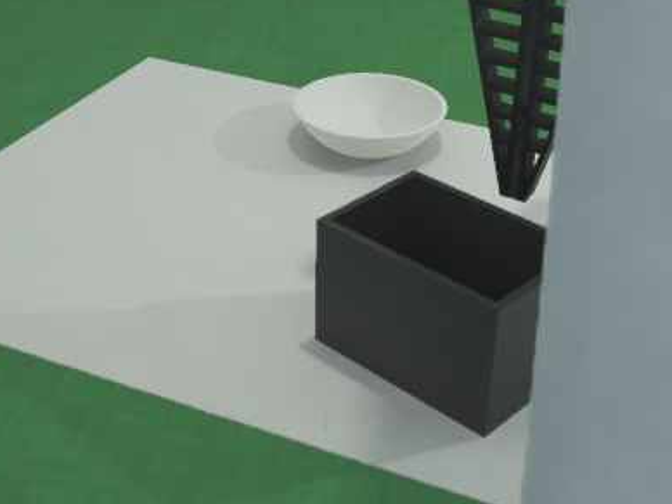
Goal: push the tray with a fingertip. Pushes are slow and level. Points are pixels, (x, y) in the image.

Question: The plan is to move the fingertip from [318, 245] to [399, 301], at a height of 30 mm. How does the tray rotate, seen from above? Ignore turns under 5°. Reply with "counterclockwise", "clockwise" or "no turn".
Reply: counterclockwise
